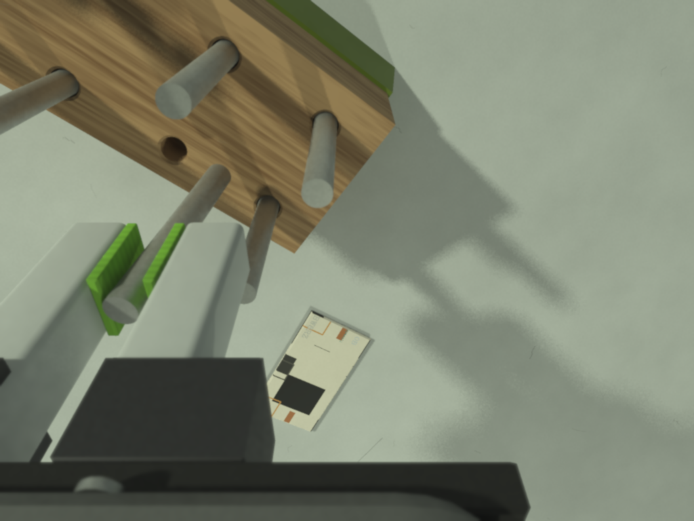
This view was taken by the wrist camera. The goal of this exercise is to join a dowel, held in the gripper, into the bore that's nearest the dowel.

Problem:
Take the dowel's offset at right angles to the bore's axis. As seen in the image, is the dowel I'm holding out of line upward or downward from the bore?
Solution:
downward
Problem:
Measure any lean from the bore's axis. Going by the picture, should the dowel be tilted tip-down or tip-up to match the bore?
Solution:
tip-down
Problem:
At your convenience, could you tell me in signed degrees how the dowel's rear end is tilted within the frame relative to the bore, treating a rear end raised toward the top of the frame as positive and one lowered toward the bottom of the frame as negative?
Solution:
-2.2°
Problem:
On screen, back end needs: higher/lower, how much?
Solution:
Higher, 2.2°
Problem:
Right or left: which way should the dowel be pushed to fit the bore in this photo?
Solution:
It should be pushed to the left.
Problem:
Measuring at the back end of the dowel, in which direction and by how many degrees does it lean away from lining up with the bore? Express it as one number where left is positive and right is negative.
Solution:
+6.0°
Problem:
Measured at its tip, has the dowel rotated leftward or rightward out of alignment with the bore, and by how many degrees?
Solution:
Rightward, 6.0°
